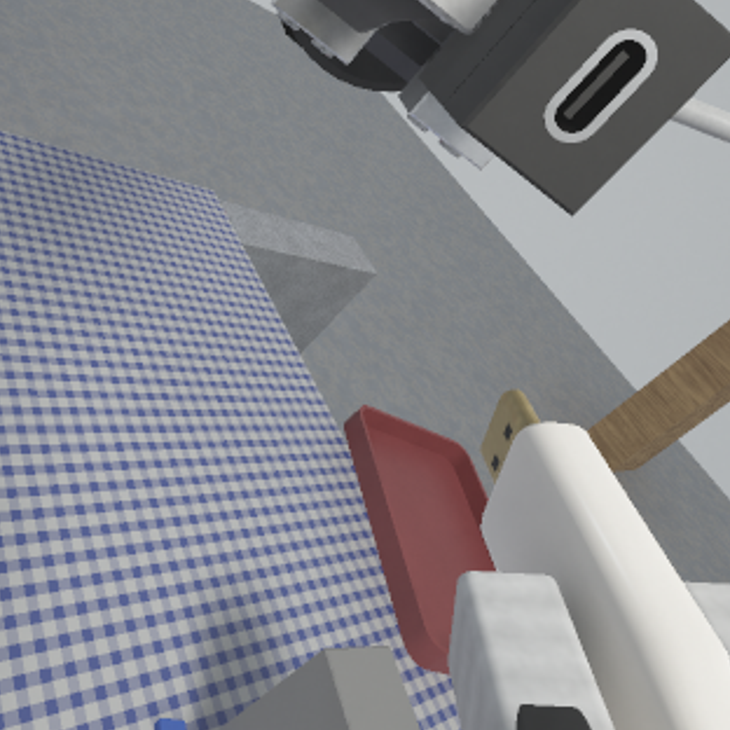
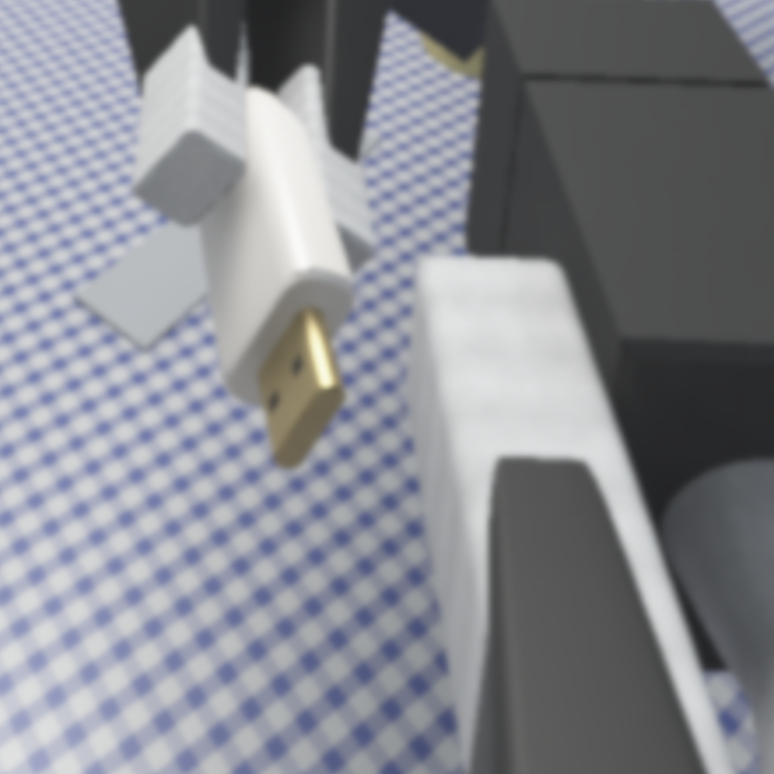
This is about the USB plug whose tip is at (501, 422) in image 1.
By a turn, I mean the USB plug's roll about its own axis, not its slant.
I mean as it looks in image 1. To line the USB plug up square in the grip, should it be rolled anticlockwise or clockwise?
Anticlockwise

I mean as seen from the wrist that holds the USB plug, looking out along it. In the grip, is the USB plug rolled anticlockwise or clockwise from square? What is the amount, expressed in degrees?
10° clockwise
